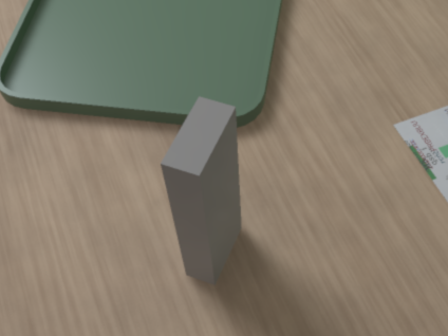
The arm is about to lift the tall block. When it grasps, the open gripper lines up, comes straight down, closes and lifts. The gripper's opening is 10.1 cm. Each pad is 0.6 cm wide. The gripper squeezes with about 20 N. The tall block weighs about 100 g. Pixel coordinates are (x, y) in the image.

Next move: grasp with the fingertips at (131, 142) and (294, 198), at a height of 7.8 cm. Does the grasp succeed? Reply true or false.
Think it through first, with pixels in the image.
Way in: clear.
The fingers overlap it by 4.0 cm from their tips.
Width at the pads: 2.0 cm
Once gripped, the pads press on it head-on.
Weight: about 100 g
Center of mass: (207, 200), 0.9 cm horizontally from the middle of where it's gripped
The pads can hold that.
Answer: true
